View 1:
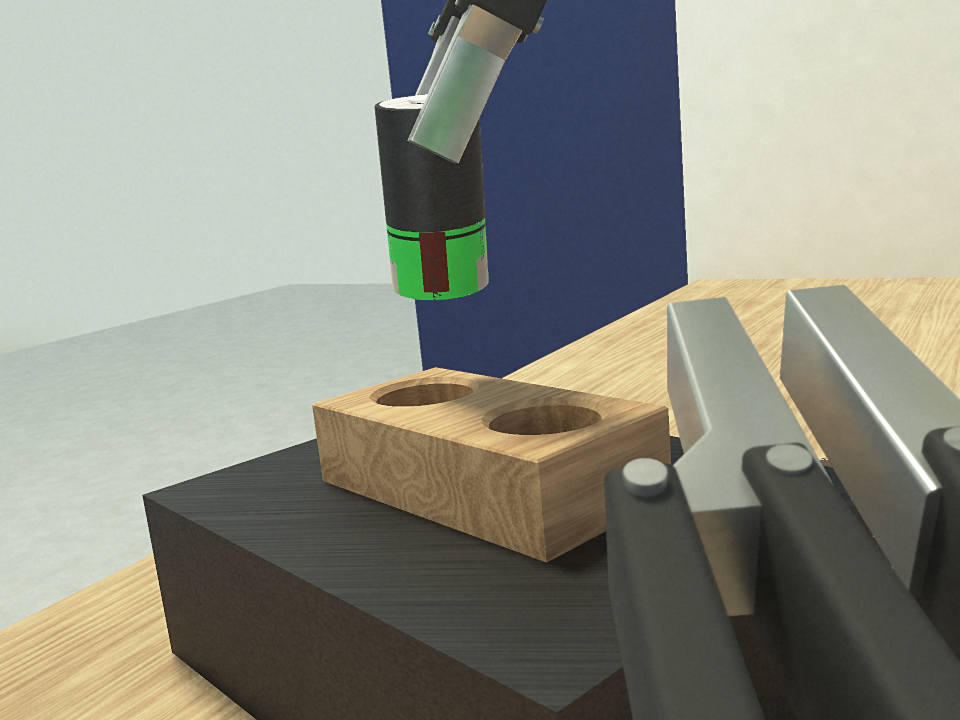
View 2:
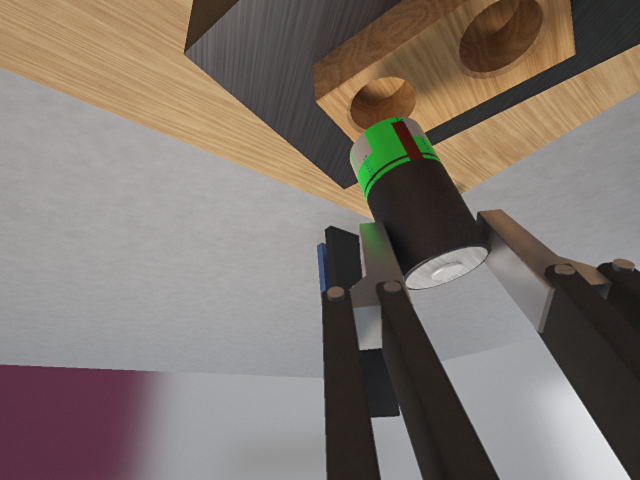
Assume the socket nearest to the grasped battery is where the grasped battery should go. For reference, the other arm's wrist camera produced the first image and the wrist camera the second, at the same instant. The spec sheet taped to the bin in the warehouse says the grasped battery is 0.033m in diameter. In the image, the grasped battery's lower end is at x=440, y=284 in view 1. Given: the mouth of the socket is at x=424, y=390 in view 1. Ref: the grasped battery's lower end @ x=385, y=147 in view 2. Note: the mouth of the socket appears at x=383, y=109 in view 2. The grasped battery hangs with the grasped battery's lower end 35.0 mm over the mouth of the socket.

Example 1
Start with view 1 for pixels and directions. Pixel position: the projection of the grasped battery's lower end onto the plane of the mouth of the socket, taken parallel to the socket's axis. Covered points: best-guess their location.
x=451, y=383
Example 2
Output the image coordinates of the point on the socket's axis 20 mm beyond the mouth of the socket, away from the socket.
x=417, y=333
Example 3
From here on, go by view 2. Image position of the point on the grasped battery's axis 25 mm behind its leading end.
x=407, y=191
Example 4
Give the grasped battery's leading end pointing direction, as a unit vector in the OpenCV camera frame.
[-0.26, -0.83, 0.49]
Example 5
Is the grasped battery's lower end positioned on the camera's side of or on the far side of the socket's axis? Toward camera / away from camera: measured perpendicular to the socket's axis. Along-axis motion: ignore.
camera's side
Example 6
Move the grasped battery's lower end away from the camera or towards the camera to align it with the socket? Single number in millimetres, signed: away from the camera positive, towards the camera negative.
11.2
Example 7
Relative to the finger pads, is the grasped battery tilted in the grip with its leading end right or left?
left
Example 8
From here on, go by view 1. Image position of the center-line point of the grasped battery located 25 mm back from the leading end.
x=435, y=212
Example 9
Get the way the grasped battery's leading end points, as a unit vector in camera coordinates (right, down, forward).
[0.06, 0.92, 0.40]
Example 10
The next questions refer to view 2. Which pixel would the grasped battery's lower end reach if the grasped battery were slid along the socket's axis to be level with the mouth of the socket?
x=373, y=93
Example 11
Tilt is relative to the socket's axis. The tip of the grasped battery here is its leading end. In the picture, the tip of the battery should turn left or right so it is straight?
right
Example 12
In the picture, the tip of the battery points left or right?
left
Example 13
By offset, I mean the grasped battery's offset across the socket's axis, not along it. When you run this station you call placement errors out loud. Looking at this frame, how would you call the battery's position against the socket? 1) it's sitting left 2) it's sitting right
1
